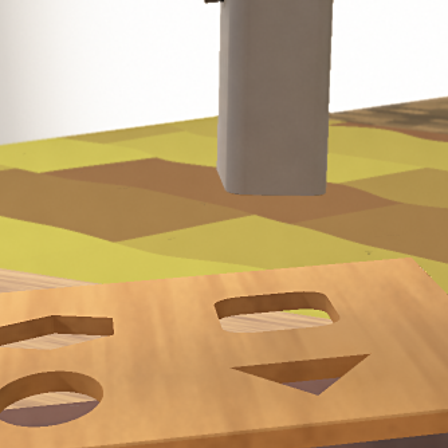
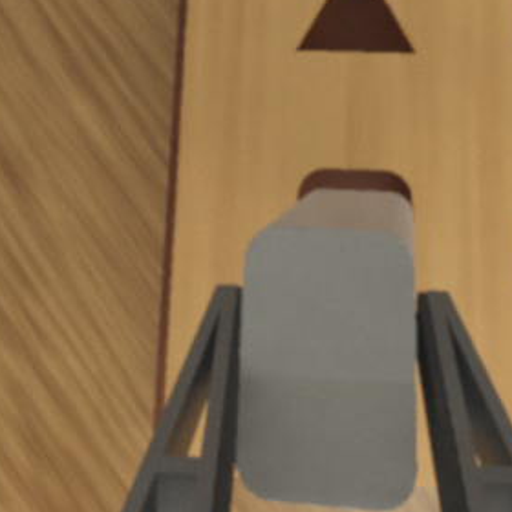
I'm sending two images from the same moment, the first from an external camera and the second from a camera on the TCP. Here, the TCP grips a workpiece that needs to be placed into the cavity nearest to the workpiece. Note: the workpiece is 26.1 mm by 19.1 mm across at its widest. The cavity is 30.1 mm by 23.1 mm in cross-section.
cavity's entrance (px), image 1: (275, 311)
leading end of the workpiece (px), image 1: (270, 181)
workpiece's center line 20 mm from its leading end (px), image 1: (273, 77)
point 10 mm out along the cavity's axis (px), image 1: (272, 262)
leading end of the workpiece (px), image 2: (355, 276)
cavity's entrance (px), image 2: (354, 251)
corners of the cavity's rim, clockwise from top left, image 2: (297, 167), (413, 170), (415, 340), (293, 335)
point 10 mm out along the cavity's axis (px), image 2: (356, 263)
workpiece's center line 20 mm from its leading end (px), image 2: (346, 302)
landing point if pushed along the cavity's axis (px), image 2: (351, 242)
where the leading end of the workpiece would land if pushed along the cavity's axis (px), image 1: (279, 312)

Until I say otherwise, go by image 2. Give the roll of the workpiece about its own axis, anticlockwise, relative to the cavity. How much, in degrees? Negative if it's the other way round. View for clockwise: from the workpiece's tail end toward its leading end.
0

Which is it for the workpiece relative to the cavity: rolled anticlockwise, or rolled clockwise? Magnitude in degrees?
0°

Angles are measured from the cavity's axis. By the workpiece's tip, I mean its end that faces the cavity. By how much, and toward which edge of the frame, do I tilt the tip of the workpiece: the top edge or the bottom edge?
3° toward the top edge

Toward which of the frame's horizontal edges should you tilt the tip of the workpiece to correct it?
Toward the top edge

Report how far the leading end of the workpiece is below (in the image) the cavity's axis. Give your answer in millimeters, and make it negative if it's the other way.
-1.6

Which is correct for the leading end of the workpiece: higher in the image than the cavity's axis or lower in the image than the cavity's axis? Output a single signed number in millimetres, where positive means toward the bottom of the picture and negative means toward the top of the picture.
-1.6

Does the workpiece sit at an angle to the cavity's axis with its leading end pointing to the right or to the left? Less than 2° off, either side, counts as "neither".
right

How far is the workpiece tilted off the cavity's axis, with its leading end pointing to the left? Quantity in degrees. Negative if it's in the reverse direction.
-5
